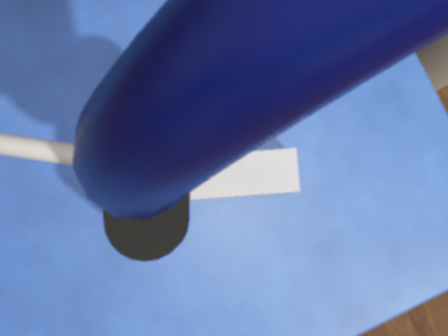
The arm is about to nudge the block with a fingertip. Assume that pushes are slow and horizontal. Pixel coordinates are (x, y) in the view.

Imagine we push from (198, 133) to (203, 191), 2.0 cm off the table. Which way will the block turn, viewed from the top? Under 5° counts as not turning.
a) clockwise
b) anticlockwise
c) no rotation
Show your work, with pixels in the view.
In the view, it goes mostly down.
The center of mass is at (240, 175).
The push's line passes left of the center of mass.
Pushing down, left of the center of mass, turns it counterclockwise.
Answer: b
